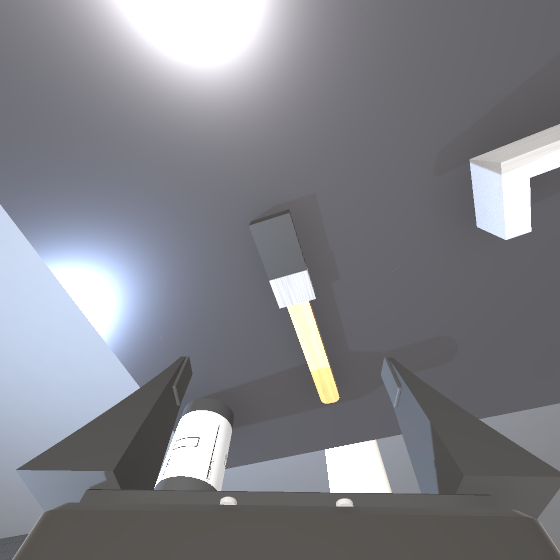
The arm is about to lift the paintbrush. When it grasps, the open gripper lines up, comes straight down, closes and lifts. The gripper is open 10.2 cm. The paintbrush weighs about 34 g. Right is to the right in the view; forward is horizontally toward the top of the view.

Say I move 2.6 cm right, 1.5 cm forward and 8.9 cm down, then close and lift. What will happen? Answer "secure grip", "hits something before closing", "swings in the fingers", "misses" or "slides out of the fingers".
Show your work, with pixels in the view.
Open fingertips: (254, 271) and (383, 270)
Their height above the table: 0.3 cm
Way in: clear.
The fingers overlap it by 1.0 cm from their tips.
Width at the pads: 3.1 cm
Once gripped, the pads press on it about 5° from head-on.
Weight: about 34 g
Center of mass: (301, 311), 3.8 cm horizontally from the middle of where it's gripped
The pads can hold that.
Answer: secure grip

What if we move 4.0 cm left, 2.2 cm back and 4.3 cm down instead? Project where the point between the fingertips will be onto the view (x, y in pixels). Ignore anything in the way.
(228, 344)

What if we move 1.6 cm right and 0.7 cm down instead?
(314, 356)

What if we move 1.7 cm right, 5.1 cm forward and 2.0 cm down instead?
(319, 262)

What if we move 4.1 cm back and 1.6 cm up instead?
(285, 444)
